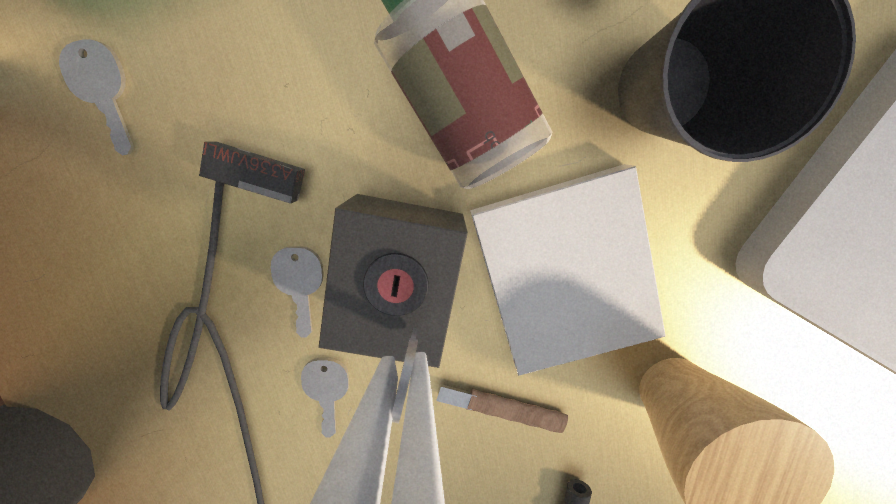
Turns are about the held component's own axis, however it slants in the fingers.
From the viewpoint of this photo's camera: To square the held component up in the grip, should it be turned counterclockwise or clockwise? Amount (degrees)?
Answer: 21° counterclockwise
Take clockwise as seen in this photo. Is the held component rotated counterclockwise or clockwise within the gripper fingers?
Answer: clockwise
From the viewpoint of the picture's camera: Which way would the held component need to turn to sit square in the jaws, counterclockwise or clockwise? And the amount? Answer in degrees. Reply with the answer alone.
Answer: 21° counterclockwise
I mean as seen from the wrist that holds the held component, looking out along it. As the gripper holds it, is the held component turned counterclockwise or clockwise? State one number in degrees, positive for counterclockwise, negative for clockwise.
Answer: -21
